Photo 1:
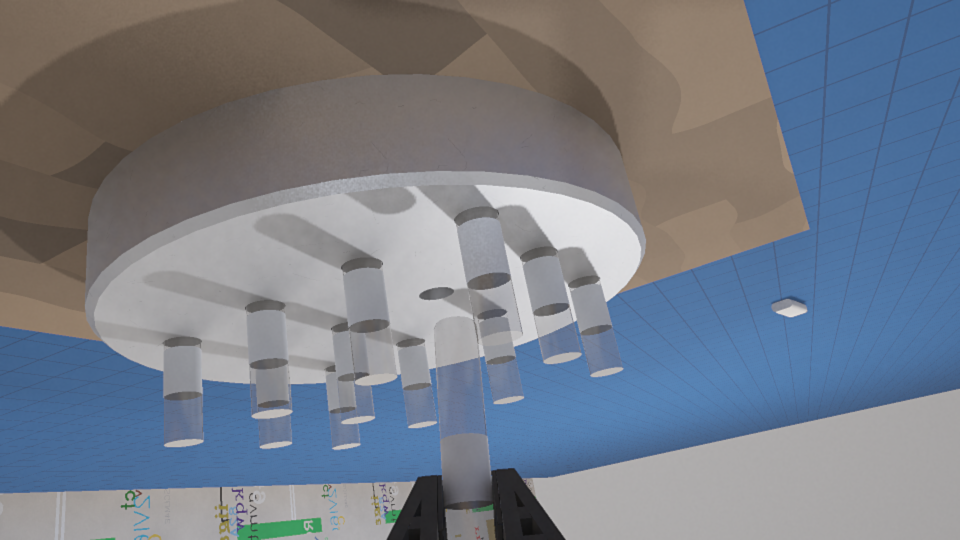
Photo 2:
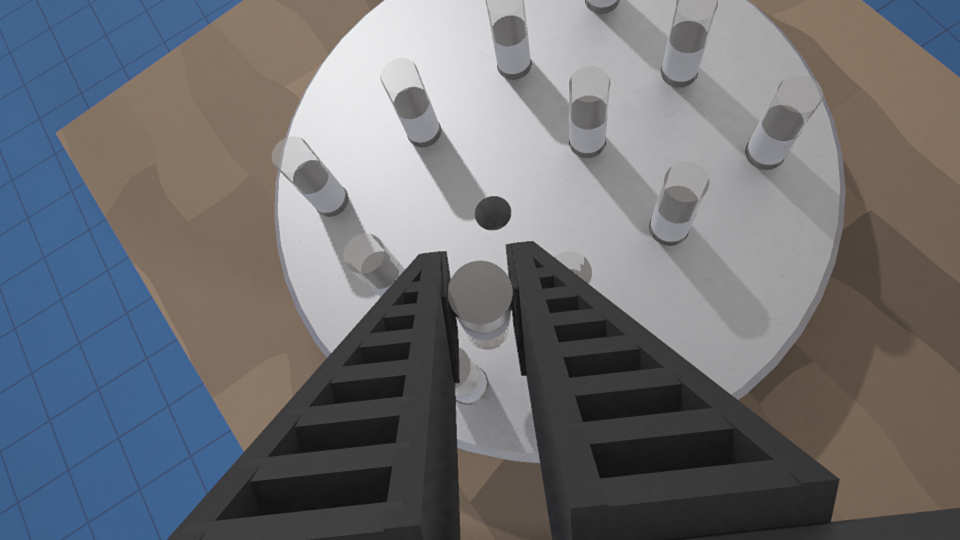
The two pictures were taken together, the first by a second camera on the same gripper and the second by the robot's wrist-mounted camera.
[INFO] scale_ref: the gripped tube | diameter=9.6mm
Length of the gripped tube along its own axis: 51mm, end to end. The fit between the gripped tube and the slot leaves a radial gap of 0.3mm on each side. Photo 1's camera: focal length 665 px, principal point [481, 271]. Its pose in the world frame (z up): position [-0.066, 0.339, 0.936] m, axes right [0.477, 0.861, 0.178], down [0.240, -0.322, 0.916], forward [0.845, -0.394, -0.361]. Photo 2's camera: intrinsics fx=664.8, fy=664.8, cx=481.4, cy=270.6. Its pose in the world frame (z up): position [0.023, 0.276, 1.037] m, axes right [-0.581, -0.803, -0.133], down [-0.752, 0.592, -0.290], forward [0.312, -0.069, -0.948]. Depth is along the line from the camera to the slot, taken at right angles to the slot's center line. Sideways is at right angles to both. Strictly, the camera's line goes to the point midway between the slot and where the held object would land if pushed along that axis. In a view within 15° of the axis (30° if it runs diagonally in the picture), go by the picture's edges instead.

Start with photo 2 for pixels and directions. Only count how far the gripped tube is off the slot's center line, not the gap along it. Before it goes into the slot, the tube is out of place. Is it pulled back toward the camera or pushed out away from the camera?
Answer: Pulled back
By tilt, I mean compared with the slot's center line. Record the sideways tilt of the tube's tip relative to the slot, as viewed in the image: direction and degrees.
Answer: Left, 3°
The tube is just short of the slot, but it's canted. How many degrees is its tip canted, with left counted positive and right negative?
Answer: +3°
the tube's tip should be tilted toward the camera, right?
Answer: yes
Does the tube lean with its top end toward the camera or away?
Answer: toward
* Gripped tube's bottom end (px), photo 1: [455, 324]
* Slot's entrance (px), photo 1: [436, 293]
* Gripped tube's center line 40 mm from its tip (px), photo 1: [469, 513]
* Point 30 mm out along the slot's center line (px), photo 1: [453, 397]
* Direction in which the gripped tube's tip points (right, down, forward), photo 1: [-0.09, -0.88, 0.47]
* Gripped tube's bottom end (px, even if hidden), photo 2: [487, 328]
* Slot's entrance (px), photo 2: [493, 213]
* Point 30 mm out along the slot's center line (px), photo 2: [477, 163]
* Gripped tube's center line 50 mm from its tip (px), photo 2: [480, 293]
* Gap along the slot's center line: 20.9 mm
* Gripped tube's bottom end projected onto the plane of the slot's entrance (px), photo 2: [498, 345]
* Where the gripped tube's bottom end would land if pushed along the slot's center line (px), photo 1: [440, 239]
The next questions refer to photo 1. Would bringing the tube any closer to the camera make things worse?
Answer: Yes
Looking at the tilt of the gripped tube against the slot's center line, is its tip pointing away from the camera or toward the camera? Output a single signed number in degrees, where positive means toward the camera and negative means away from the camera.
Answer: -7
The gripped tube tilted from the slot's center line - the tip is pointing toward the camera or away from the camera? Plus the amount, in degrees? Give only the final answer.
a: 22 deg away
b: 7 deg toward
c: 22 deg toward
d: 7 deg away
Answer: d
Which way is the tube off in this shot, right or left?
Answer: It's off to the right.
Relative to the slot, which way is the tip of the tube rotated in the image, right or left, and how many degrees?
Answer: Right, 5 degrees
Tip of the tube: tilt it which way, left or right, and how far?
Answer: 5° to the left
